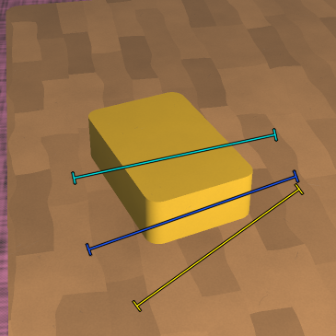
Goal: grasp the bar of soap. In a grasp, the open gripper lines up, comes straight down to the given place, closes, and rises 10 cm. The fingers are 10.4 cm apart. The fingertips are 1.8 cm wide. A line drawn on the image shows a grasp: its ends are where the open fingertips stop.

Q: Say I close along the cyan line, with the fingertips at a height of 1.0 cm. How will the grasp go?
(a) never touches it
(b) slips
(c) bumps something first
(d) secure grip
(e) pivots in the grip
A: d
